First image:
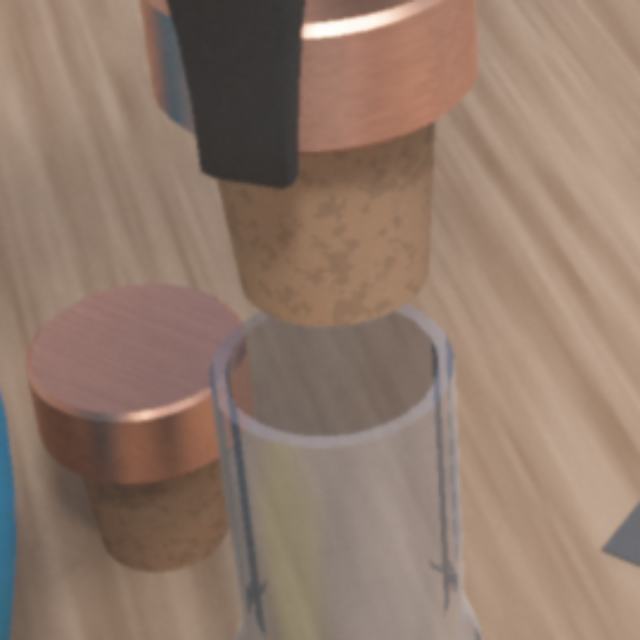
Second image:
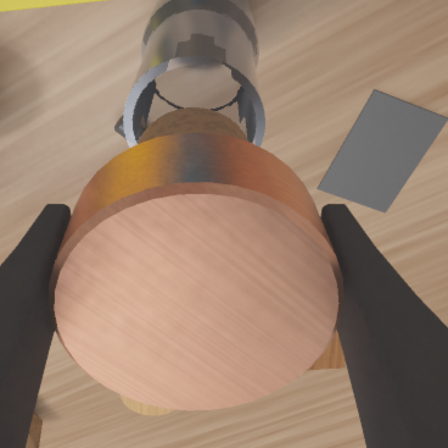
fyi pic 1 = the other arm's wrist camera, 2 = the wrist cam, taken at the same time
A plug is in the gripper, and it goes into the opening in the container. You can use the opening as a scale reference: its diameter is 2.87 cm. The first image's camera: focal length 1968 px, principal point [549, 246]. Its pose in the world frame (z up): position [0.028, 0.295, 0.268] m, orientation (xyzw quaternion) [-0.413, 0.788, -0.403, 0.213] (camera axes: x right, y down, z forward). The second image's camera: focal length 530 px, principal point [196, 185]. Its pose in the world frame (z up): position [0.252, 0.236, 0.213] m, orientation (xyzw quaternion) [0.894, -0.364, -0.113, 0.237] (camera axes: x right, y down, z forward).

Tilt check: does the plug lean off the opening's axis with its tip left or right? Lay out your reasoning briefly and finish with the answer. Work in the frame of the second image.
Tip at [193, 163]
30 mm back along its center line: [195, 248]
If it were straight, that would be at [187, 252]
The difference has a component of 7.9 px right
At about 6.31 px/mm, that's 7.9 / 6.31 = 1.3 mm
Its tail end leans asin(1.3 / 30) = 2° that way, so its tip points left
Final answer: left
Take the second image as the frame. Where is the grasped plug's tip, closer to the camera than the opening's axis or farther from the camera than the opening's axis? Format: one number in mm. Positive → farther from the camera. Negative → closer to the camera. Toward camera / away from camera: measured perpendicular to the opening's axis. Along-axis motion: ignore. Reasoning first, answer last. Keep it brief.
The second image: tip at [193, 163], opening at [194, 126]
The first image: tip at [335, 272], opening at [332, 366]
Let g be the gap along the axis, d the offset away from the second image's camera, and s the offset to the right in the second image
s ≈ 0.5 mm
In the second image it looks 7.6 mm out along the axis: 0.41 g + 0.91 d = 7.6
In the first image it looks 12.1 mm out along the axis: 0.78 g - 0.24 d + 0.58 s = 12.1
Solving: g = 15.6 mm, d = 1.3 mm
Final answer: +1.3
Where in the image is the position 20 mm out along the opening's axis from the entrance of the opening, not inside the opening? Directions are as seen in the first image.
[321, 245]
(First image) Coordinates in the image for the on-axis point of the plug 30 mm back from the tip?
[316, 67]
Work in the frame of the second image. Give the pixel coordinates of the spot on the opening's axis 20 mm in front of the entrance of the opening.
[190, 167]
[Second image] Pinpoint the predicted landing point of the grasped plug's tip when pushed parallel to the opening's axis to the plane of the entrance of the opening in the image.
[195, 131]
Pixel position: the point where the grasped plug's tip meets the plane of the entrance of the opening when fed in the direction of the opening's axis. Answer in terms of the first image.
[343, 365]
